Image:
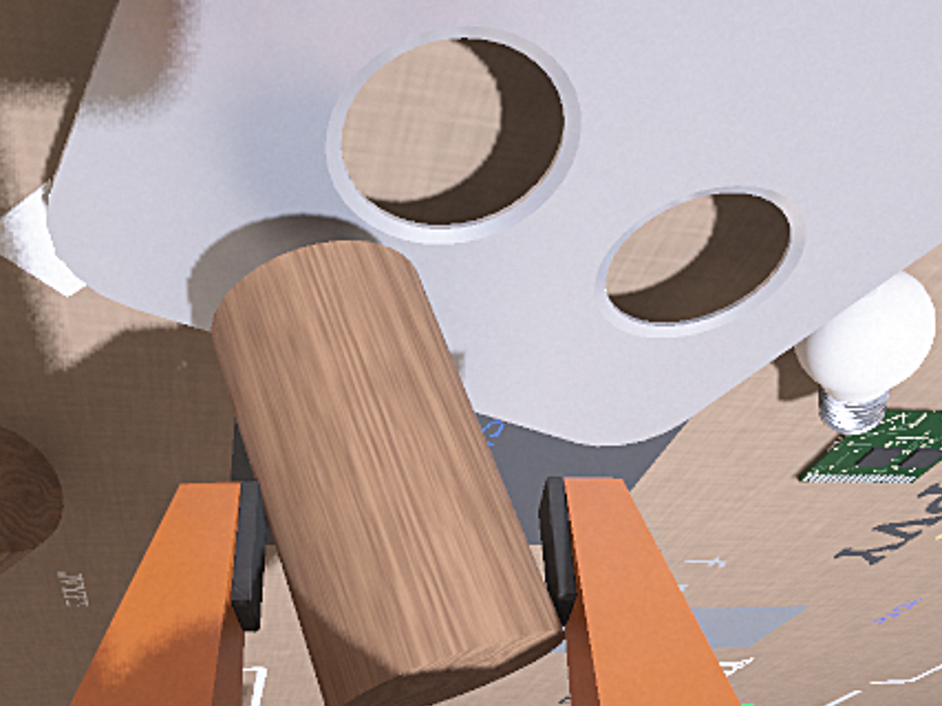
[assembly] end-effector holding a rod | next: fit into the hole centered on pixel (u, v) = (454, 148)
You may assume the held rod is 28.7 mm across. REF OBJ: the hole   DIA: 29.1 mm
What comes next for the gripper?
Swing the rod's rear end 12.5 degrees to the left and 7.9 degrees nearer to the camera, pivoting on its tip. Shift the rod 20.4 mm to the right and 12.2 mm nearer to the camera. Then push it straight in.
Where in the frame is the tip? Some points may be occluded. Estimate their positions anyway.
(318, 315)
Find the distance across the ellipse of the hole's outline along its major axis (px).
227 px
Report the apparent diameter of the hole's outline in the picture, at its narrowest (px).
186 px
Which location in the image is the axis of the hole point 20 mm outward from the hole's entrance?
(475, 264)
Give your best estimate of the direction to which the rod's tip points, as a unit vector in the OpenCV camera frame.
[-0.34, -0.89, 0.31]
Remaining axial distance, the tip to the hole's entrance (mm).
14.1 mm
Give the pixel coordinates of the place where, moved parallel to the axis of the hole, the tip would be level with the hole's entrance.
(312, 237)
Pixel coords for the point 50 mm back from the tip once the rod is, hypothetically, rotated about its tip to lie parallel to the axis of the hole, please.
(344, 673)
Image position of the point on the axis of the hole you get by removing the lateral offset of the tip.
(468, 228)
